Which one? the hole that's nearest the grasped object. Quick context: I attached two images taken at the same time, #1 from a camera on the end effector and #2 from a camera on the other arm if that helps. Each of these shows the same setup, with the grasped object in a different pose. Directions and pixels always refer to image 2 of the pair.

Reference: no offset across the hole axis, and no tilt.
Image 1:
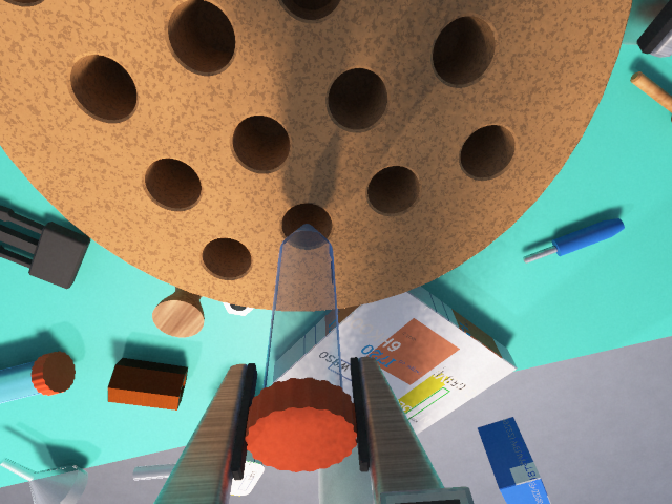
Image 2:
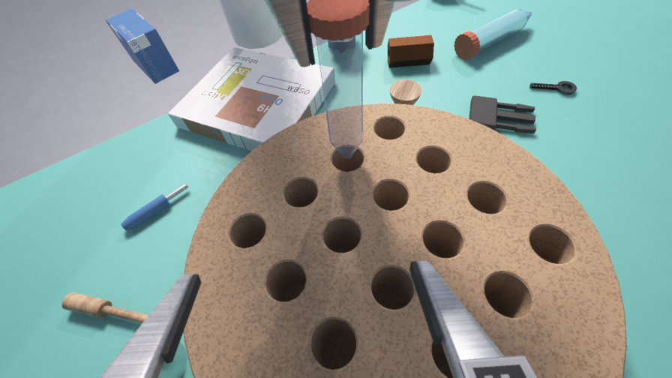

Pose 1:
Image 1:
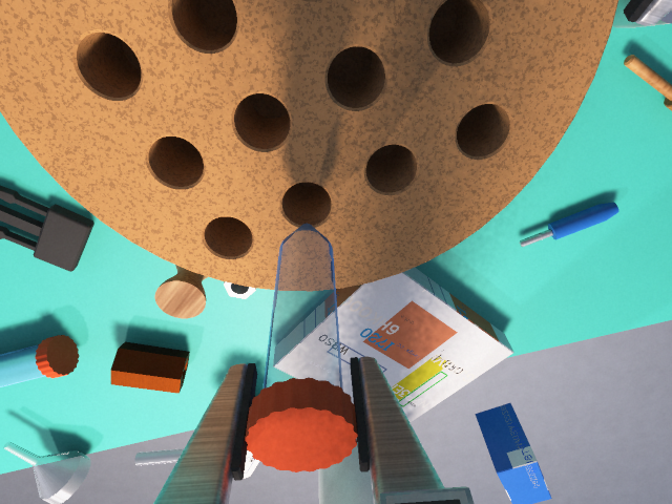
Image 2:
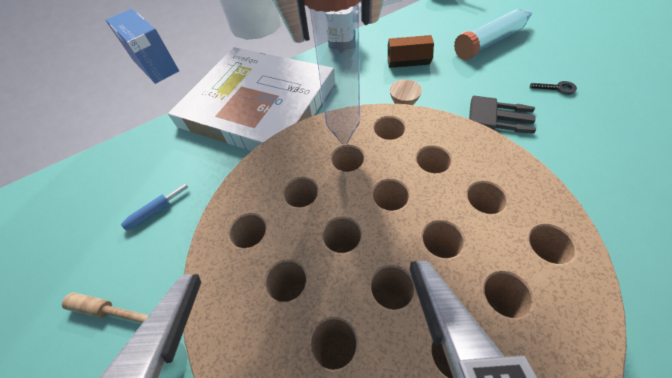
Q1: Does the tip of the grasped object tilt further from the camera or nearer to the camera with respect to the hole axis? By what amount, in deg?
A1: 0°

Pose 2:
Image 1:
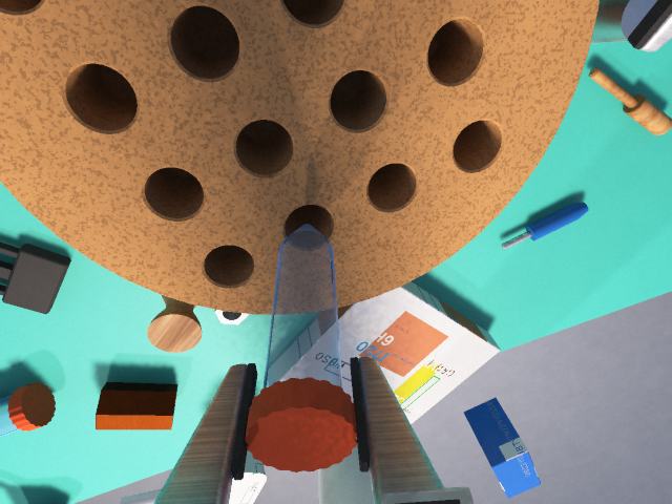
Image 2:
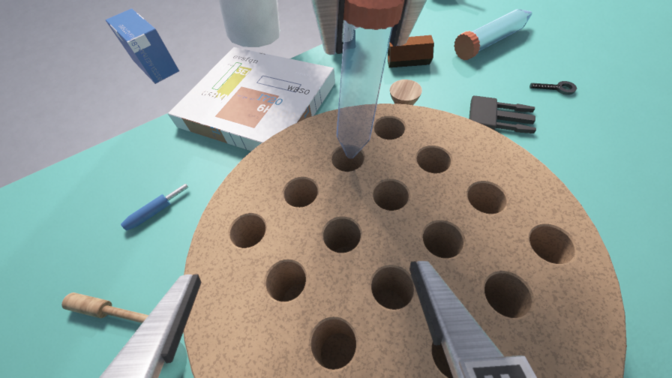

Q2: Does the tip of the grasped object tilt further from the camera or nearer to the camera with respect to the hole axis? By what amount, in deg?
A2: Nearer, 3°

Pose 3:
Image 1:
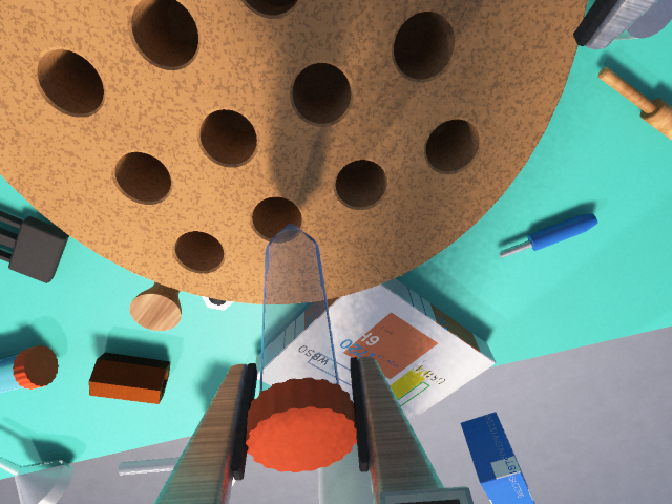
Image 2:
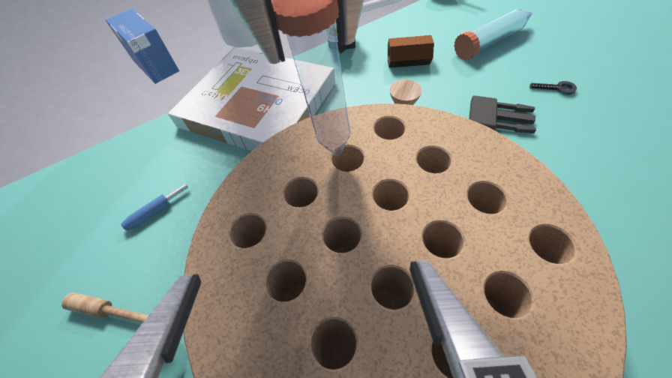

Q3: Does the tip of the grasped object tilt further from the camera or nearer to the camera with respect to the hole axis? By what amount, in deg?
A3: Further, 1°
